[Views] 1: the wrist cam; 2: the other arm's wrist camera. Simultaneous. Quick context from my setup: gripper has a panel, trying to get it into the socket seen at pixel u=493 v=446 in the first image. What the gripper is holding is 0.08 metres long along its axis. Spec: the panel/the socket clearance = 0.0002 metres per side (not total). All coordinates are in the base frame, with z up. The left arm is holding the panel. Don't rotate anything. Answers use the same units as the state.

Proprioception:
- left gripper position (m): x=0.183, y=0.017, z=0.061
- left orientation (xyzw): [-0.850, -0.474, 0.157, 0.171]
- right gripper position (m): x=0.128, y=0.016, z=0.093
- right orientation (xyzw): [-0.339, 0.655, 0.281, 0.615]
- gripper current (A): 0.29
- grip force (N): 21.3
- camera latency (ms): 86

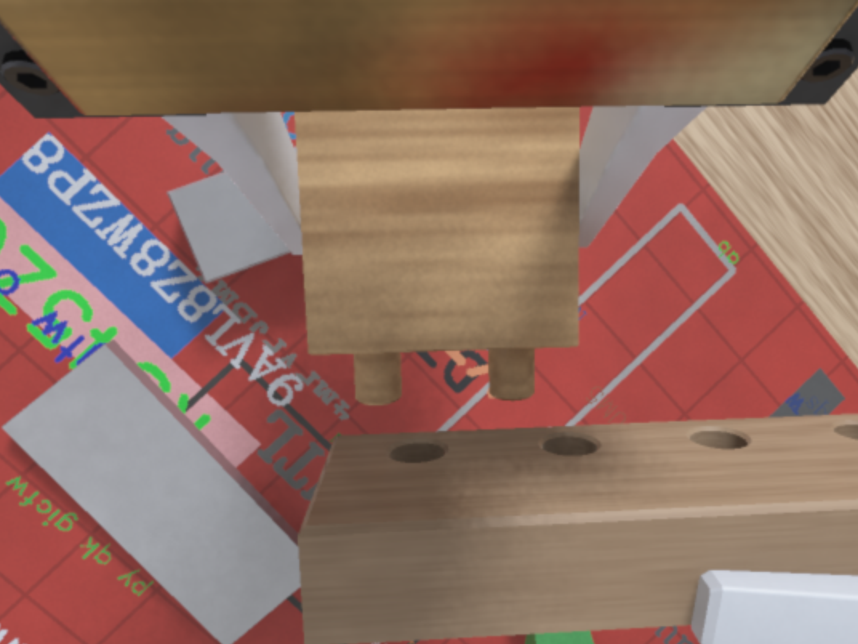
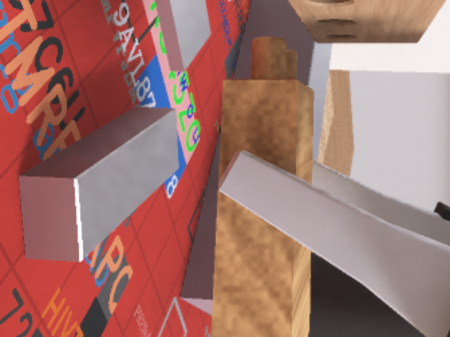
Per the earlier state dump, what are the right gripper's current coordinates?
x=0.128, y=0.016, z=0.093

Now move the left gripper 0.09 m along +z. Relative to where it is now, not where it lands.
x=0.000, y=0.000, z=0.090
